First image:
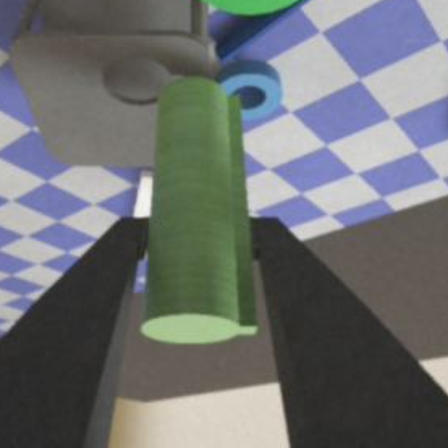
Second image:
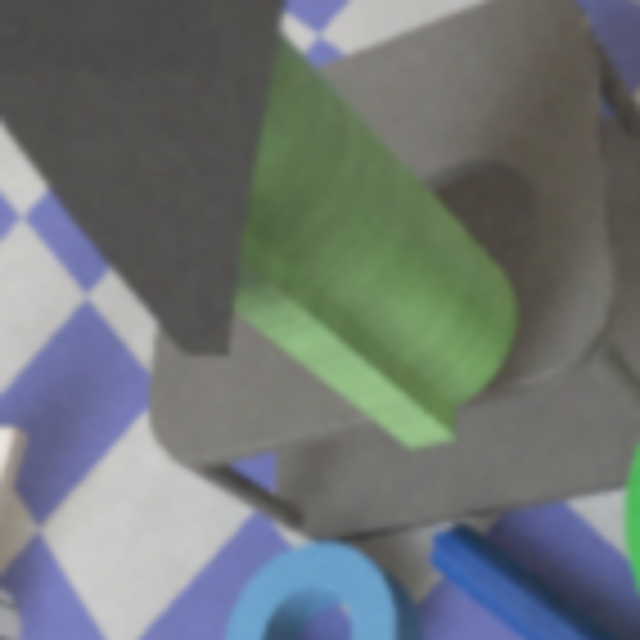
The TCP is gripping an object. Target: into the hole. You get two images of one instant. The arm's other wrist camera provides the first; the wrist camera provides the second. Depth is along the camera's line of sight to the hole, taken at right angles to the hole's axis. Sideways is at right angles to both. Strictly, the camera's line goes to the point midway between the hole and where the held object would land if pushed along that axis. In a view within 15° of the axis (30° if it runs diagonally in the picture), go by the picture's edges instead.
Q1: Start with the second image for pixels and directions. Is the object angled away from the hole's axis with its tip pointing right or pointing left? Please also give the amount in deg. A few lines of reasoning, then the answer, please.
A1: Tip at [430, 332]
30 mm back along its center line: [332, 239]
If it were straight, that would be at [332, 239]
The difference has a component of 0.0 px right
At about 7.15 px/mm, that's 0.0 / 7.15 = 0.0 mm
Its tail end leans asin(0.0 / 30) = 0° that way
Answer: 0°
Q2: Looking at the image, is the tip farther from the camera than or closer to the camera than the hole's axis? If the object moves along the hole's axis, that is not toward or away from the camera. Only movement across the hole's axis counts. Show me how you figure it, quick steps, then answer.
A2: The second image: tip at [430, 332], hole at [457, 235]
The first image: tip at [193, 100], hole at [137, 82]
Let g be the gap along the axis, d the offset away from the second image's camera, and s the offset to the right in the second image
s ≈ -14.0 mm
In the second image it looks -8.3 mm out along the axis: 0.66 g + 0.75 d + 0.03 s = -8.3
In the first image it looks 23.4 mm across the axis (right is positive): -0.71 d - 0.71 s = 23.4
Solving: g = 9.6 mm, d = -19.0 mm
Answer: Closer
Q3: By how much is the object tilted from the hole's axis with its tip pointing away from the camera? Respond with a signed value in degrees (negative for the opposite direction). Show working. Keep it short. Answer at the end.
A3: If it were straight, the object would be seen about 39° from end-on
It's seen about 39° from end-on
Its tail end leans 39 - 39 = 0°
Answer: 0
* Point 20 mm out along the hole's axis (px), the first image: [133, 119]
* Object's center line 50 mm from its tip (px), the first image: [191, 210]
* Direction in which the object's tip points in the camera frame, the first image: [0.00, -0.76, 0.64]
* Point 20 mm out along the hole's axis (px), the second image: [401, 175]
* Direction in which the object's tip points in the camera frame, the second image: [0.54, 0.43, 0.72]
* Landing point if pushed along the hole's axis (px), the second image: [459, 358]
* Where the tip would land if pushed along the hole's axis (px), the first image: [193, 83]
